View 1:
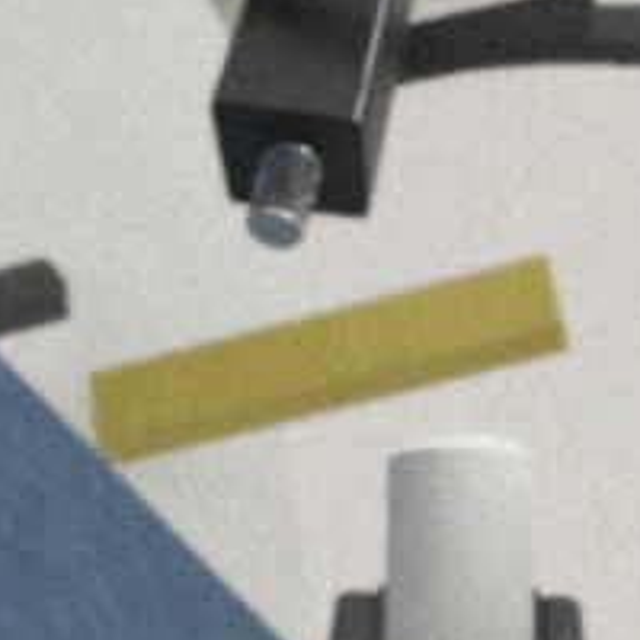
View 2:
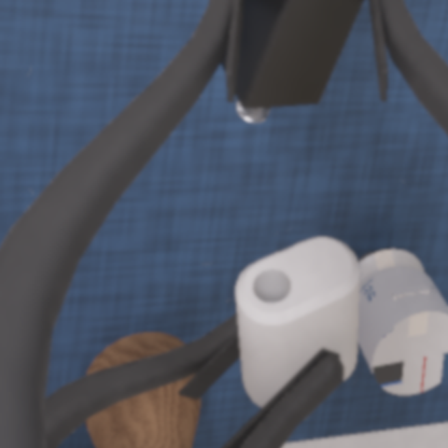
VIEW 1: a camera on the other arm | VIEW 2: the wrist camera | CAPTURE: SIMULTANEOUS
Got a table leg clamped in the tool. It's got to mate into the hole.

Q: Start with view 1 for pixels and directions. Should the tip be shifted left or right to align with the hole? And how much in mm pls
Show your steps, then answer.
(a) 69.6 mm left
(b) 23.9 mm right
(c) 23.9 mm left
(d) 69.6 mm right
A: Tip at (274, 231), hole at (461, 447)
Gap along the axis ≈ 29.8 mm
Pushed straight in, it lands at (266, 456)
Its miss has a component of 193.9 px left
Scale that way ≈ 8.12 px/mm
Offset = 193.9 / 8.12 = 23.9 mm
Answer: b
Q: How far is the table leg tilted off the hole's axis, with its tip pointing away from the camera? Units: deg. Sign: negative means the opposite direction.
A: -17
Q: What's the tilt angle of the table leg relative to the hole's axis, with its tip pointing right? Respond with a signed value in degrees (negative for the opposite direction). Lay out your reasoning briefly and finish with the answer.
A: Tip at (274, 231)
30 mm back along its center line: (318, 61)
If it were straight, that would be at (281, 16)
The difference has a component of 35.2 px right
At about 7.41 px/mm, that's 35.2 / 7.41 = 4.8 mm
Its rear end leans asin(4.8 / 30) = 9° that way, so its tip points left
Answer: -9
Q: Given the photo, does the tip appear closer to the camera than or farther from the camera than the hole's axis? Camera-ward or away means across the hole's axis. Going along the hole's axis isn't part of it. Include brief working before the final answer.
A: View 1: tip at (274, 231), hole at (461, 447)
View 2: tip at (251, 111), hole at (271, 285)
Let g be the gap along the axis, d the offset away from view 1's camera, and s the offset to the right in view 1
s ≈ -23.9 mm
In view 1 it looks 27.6 mm out along the axis: 0.98 g - 0.22 d - 0.02 s = 27.6
In view 2 it looks -2.9 mm across the axis (right is positive): 0.9 d + 0.43 s = -2.9
Solving: g = 29.5 mm, d = 8.2 mm
Answer: Farther
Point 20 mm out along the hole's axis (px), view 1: (462, 289)
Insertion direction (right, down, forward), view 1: [-0.01, 0.98, -0.17]
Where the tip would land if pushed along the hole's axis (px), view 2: (256, 199)
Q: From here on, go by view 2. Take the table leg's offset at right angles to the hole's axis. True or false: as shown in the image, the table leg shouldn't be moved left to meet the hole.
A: True
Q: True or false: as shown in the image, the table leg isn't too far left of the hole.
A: False
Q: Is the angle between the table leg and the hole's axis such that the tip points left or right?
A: Left
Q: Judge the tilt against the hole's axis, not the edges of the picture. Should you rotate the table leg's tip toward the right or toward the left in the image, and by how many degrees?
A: Toward the right, 19°
